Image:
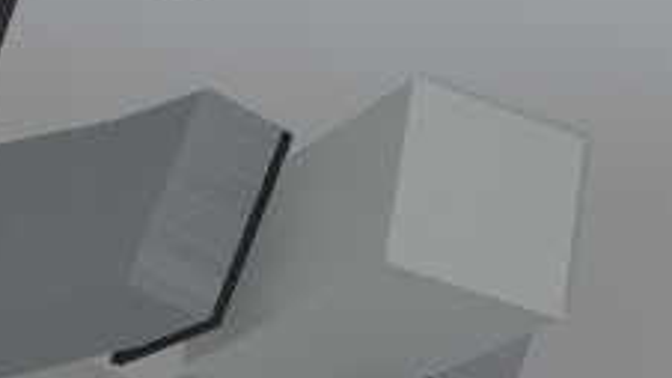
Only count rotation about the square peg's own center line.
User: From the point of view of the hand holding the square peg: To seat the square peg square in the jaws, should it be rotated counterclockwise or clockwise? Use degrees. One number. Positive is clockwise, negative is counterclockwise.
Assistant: -10
